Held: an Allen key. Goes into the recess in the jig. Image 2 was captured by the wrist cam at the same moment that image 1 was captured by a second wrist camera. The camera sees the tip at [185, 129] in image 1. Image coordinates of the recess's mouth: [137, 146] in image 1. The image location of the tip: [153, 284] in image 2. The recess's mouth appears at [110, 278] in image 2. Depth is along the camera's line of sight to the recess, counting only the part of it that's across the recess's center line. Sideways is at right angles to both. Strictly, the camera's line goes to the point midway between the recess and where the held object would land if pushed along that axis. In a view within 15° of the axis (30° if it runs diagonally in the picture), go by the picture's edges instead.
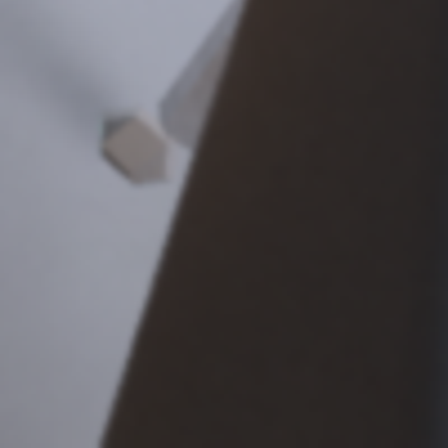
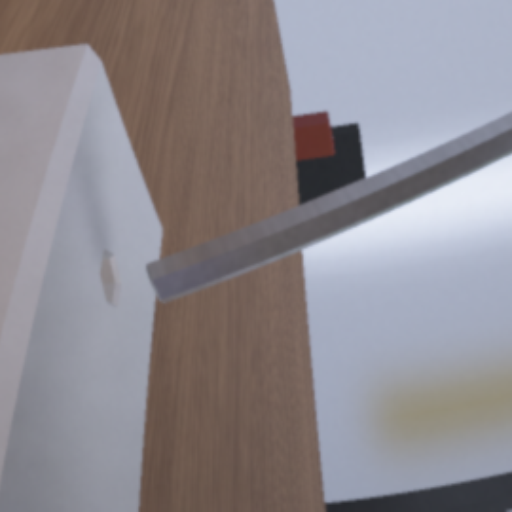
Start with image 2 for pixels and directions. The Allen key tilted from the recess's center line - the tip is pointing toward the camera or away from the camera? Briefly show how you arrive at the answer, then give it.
If it were straight, the Allen key would be seen about 75° from end-on
It's seen about 85° from end-on
Its back end leans 85 - 75 = 10° away from the camera, so its tip points toward the camera
So: toward

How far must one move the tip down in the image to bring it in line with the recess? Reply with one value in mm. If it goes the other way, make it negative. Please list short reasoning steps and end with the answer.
Tip at [153, 284], recess at [110, 278]
Gap along the axis ≈ 3.9 mm
Pushed straight in, it lands at [113, 287]
Its miss has a component of 8.7 px down in the image
Scale that way ≈ 10.32 px/mm
Offset = 8.7 / 10.32 = 0.8 mm
So: -0.8

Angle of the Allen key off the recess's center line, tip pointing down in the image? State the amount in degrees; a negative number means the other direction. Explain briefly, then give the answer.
Tip at [153, 284]
30 mm back along its center line: [435, 169]
If it were straight, that would be at [472, 242]
The difference has a component of 80.7 px up in the image
At about 10.12 px/mm, that's 80.7 / 10.12 = 8.0 mm
Its back end leans asin(8.0 / 30) = 15° that way, so its tip points down in the image
So: 15

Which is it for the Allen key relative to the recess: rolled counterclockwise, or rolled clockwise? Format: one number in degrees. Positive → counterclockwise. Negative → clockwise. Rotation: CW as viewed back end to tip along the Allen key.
0

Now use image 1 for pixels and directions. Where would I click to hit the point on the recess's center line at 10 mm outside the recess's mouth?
[224, 77]

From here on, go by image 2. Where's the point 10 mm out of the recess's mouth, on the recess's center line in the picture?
[213, 270]

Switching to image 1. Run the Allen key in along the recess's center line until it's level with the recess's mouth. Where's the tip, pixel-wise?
[152, 155]
